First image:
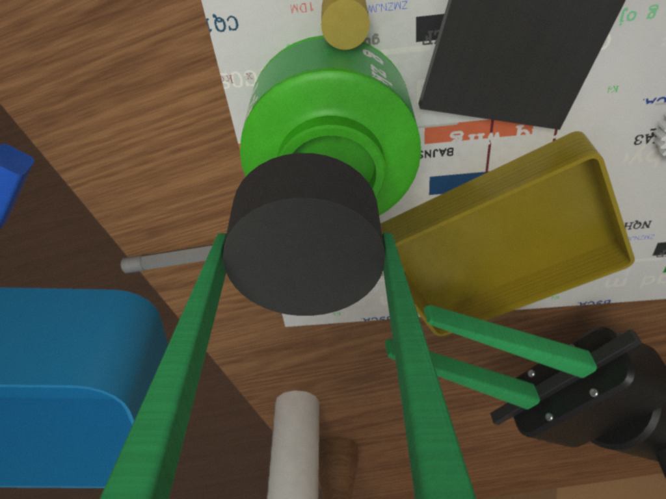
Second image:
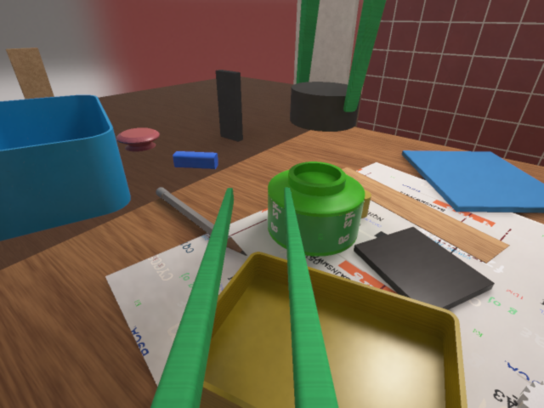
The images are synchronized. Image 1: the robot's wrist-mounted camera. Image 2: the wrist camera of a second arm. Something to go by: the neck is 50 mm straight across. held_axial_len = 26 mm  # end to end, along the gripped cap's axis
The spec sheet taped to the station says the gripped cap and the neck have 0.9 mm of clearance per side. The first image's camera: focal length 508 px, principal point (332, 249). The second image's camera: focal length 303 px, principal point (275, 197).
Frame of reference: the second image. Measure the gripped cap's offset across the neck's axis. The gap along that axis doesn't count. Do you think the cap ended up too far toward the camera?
No
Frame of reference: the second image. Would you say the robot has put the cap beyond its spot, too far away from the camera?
Yes
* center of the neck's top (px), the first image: (330, 176)
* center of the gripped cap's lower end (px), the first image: (305, 215)
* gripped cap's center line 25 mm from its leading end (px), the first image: (304, 260)
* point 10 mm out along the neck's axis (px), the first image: (331, 188)
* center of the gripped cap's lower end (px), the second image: (322, 121)
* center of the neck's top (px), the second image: (317, 172)
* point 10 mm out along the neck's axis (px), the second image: (318, 161)
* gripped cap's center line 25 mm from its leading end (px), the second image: (325, 90)
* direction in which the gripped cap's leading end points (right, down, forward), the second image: [-0.02, 0.86, 0.51]
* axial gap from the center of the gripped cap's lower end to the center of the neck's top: 41.1 mm
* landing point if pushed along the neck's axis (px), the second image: (318, 166)
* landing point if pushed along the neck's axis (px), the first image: (308, 157)
